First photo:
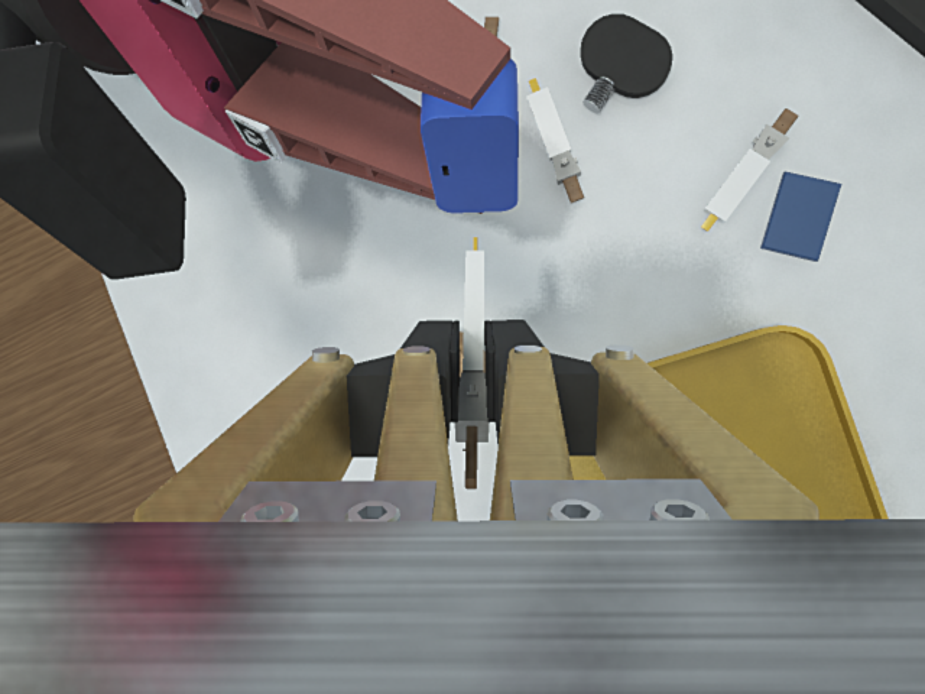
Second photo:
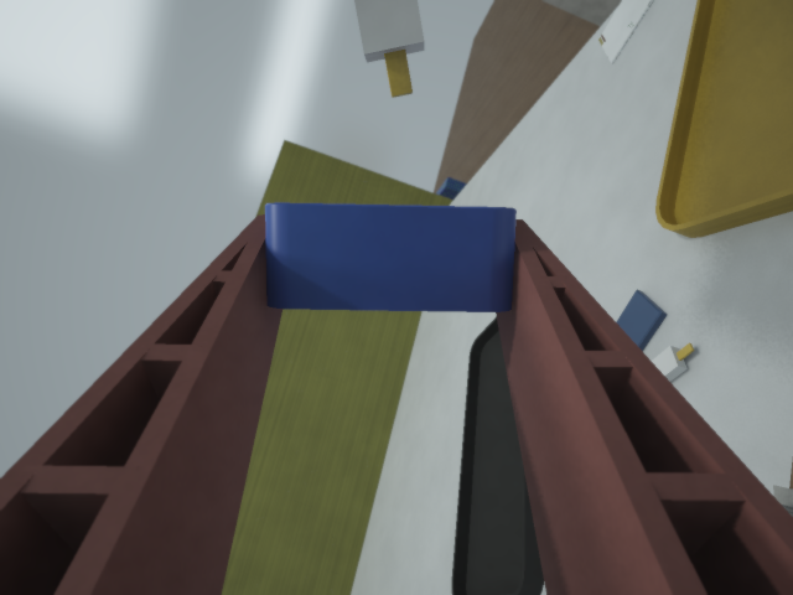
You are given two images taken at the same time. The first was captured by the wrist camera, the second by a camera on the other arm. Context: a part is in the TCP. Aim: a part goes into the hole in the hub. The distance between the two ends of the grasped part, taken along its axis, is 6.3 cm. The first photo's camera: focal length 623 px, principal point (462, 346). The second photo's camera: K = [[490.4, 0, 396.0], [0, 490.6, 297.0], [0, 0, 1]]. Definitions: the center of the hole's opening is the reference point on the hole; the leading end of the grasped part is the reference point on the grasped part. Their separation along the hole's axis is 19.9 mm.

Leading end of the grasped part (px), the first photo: (475, 241)
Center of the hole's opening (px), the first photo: (445, 170)
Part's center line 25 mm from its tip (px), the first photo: (473, 325)
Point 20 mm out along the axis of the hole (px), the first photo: (444, 239)
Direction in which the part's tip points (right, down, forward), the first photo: [0.03, -0.86, 0.50]
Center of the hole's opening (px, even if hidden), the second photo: (389, 206)
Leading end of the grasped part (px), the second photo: (402, 95)
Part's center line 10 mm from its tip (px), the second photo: (391, 36)
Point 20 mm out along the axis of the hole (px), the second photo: (391, 81)
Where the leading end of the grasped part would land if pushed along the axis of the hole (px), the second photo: (400, 208)
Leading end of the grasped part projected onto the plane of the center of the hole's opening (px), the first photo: (475, 173)
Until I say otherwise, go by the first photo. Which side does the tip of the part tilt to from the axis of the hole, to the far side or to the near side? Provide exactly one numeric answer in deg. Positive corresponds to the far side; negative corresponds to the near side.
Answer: 11
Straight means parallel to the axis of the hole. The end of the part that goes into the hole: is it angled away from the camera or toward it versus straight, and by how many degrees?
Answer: Away from the camera, 11°
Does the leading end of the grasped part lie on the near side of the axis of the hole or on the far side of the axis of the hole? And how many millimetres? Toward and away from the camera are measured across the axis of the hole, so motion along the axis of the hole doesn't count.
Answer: 1.3 mm to the far side
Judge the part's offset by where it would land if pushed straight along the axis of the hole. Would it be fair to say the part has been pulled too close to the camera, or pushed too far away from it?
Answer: pushed
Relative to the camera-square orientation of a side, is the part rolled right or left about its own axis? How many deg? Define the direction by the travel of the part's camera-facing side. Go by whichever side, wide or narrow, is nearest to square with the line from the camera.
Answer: Can't tell exactly from this view: probably between 10° left and 29° right. I'd look again from closer, or from another side.
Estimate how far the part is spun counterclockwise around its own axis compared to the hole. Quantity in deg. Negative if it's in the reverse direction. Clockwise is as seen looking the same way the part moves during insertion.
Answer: -3
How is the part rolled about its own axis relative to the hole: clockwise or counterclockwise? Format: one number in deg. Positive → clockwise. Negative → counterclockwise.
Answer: 3
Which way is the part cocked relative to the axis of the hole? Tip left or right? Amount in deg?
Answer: 1° right
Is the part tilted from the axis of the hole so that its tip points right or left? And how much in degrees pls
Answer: 1° right
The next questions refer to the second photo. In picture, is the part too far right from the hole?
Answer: Yes
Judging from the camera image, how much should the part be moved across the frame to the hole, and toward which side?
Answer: 1.9 mm toward the left
